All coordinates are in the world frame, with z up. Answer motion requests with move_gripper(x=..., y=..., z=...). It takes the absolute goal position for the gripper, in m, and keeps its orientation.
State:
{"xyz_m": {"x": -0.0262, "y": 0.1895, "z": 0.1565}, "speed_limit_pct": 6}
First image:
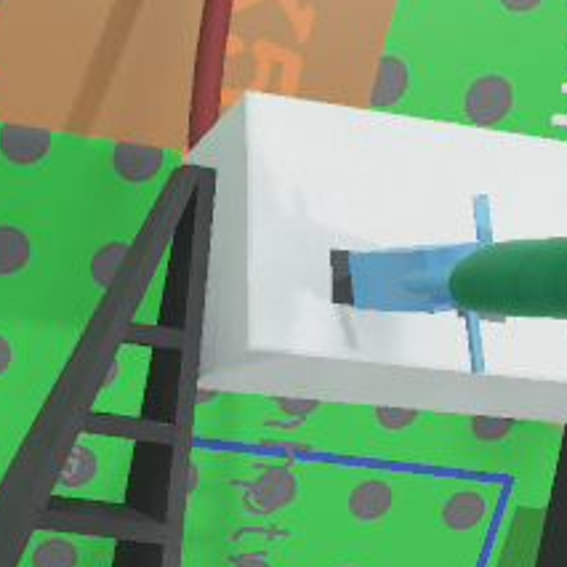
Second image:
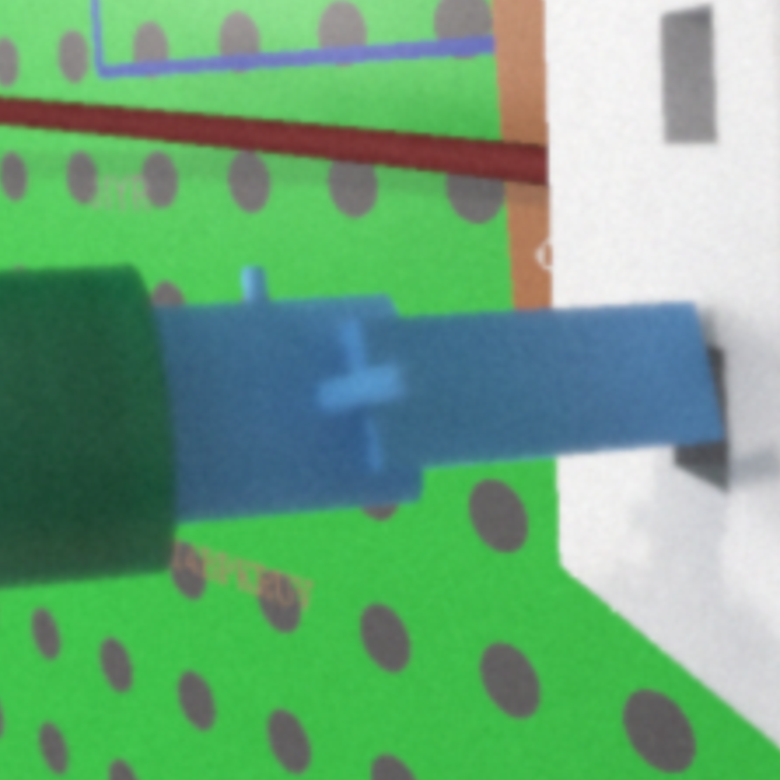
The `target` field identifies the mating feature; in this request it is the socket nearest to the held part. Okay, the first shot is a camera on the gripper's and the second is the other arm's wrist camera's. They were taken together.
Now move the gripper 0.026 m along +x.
move_gripper(x=-0.0002, y=0.1895, z=0.1565)
